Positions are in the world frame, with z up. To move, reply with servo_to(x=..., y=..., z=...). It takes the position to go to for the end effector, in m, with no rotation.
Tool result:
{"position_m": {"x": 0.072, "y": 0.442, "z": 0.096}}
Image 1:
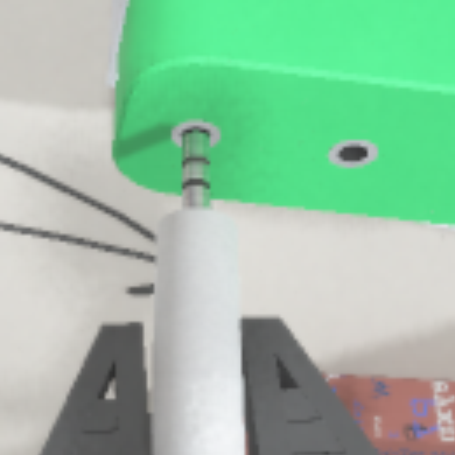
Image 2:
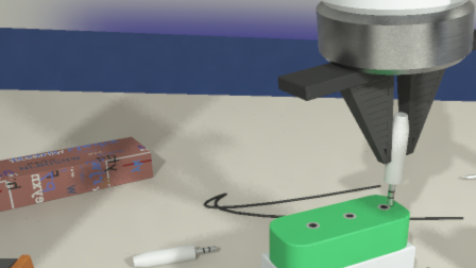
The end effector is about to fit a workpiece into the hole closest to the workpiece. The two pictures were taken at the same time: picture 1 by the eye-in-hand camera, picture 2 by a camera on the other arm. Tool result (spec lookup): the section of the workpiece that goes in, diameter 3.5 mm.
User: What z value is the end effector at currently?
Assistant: 0.096

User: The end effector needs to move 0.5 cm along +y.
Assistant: servo_to(x=0.072, y=0.447, z=0.096)

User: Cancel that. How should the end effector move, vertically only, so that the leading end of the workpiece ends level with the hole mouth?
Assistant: servo_to(x=0.072, y=0.442, z=0.093)
